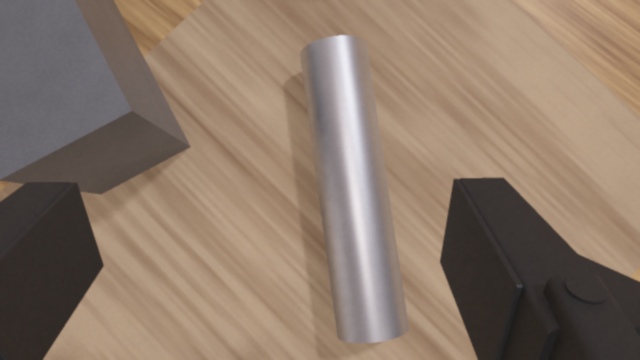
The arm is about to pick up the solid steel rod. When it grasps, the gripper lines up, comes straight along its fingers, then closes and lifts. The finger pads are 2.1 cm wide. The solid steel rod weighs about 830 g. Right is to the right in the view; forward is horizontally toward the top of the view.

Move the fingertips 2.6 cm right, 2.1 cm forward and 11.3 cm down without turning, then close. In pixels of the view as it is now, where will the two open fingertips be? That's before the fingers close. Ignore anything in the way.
[275, 181] and [429, 179]

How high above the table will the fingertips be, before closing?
1.2 cm

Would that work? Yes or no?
Yes

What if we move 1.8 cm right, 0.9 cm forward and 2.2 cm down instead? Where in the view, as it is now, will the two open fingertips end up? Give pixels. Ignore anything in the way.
[207, 192] and [489, 189]

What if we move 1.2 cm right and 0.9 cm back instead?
[149, 271] and [507, 267]

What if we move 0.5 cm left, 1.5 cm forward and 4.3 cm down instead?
[149, 175] and [386, 173]

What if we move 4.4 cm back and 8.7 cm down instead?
[200, 335] and [384, 333]

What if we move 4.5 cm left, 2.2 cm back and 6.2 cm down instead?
[50, 290] and [262, 287]

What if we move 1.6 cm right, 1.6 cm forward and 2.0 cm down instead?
[198, 160] and [483, 158]
